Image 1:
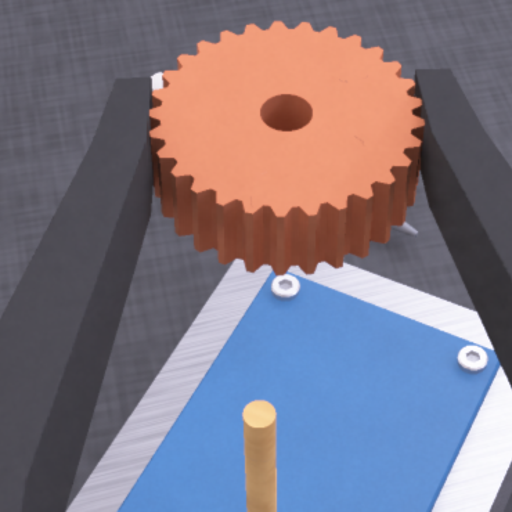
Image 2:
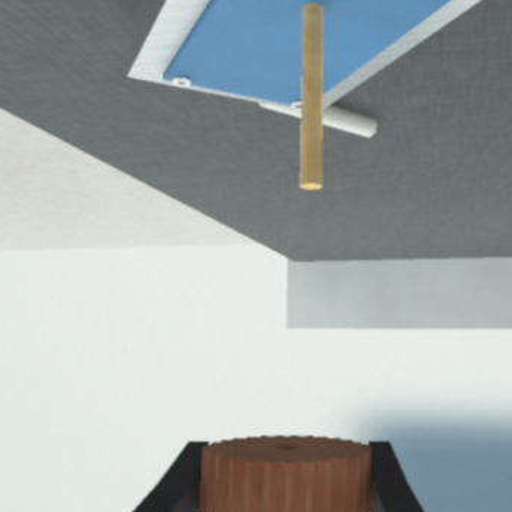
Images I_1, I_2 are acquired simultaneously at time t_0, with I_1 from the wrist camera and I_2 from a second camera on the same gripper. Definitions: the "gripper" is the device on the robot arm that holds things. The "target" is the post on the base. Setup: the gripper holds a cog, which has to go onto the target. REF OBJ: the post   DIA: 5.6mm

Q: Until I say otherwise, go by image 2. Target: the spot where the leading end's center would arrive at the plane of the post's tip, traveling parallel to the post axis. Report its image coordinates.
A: [292, 186]

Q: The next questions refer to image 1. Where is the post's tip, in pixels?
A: [259, 413]

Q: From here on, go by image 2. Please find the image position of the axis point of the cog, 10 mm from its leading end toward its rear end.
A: [286, 496]

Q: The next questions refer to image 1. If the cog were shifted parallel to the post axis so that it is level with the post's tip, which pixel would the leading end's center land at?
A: [286, 414]

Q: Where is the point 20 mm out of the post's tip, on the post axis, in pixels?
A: [257, 343]

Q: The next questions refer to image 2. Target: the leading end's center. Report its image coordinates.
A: [287, 446]

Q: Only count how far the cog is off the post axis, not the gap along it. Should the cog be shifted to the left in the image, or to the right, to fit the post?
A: It should be shifted to the right.

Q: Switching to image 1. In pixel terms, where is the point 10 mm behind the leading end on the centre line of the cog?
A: [286, 122]

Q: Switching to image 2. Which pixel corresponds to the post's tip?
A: [310, 186]

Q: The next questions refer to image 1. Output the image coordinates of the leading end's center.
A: [285, 172]
